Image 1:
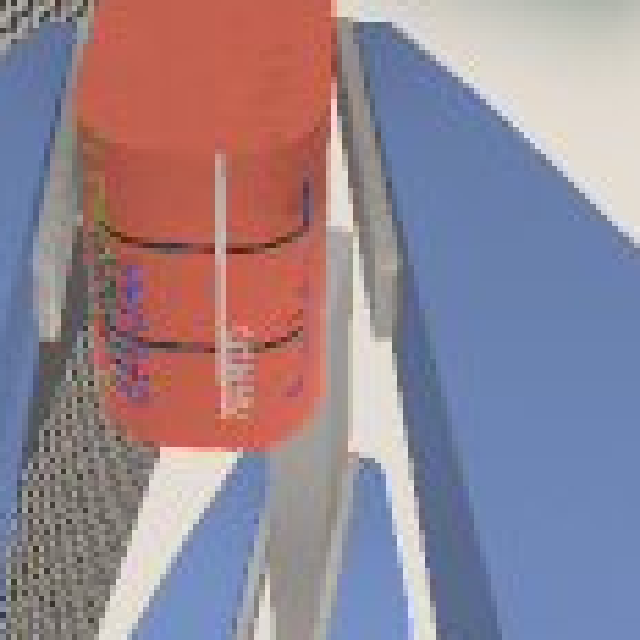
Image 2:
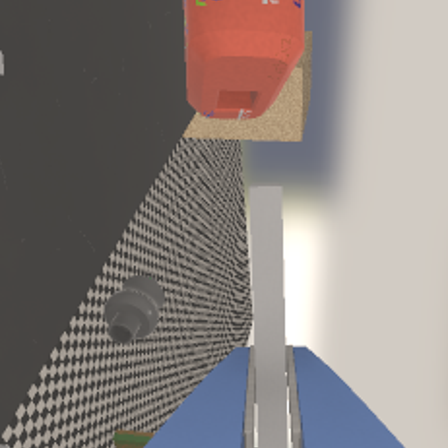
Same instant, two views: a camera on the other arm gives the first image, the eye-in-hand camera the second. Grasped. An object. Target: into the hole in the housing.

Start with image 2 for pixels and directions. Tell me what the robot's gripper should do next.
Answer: Swing the object's back end 2 degrees nearer to the camera, pivoting on its tip. Roll it 11 degrees clockwise, as seen from its back end. Move the object 5 mm to the left and 11 mm nearer to the camera. Then guide it straight in.
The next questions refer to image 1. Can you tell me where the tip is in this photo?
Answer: (310, 262)
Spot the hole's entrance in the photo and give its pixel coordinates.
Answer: (231, 235)
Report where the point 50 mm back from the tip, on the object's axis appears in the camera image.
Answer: (310, 557)
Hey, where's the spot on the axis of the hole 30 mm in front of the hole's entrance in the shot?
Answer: (234, 456)
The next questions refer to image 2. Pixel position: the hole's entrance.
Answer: (236, 102)
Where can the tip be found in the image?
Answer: (266, 185)
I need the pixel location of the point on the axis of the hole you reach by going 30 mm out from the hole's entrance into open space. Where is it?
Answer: (241, 266)
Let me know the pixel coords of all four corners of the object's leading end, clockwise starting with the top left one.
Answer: (252, 183), (278, 182), (278, 187), (255, 188)
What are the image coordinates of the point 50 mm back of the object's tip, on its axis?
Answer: (272, 415)
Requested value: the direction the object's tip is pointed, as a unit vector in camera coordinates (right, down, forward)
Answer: [-0.03, -0.99, -0.15]
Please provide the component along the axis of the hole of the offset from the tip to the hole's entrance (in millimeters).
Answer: 14 mm
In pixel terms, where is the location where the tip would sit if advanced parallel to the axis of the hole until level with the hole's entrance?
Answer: (264, 118)
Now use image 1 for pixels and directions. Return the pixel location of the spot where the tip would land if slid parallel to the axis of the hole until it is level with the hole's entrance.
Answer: (312, 158)
